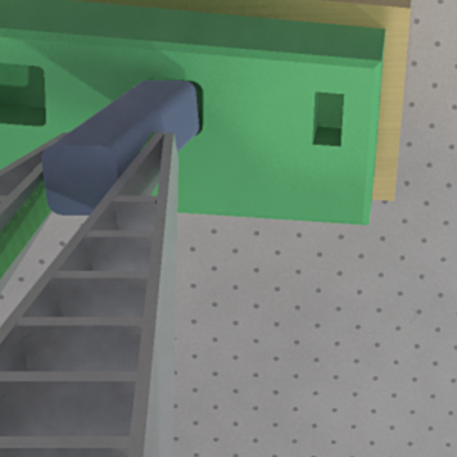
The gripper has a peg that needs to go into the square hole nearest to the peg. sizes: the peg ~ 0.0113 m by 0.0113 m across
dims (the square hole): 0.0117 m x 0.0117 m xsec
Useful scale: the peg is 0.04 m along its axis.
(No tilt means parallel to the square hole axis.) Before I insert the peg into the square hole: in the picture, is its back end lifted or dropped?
Lifted
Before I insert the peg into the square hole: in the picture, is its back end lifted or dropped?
Lifted
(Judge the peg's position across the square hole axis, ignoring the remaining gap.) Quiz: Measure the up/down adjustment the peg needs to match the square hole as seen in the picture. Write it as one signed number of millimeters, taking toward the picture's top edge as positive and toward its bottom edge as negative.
-1.2 mm
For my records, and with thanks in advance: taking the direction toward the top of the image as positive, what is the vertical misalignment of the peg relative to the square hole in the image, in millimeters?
+1.2 mm
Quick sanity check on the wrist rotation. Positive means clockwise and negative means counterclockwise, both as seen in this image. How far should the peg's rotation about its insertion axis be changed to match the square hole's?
7°
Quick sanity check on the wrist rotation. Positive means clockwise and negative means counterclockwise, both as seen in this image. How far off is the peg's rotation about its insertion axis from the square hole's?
-7°
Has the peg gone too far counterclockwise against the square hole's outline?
Yes
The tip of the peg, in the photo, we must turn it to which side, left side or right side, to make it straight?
left
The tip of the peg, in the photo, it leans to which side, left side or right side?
right
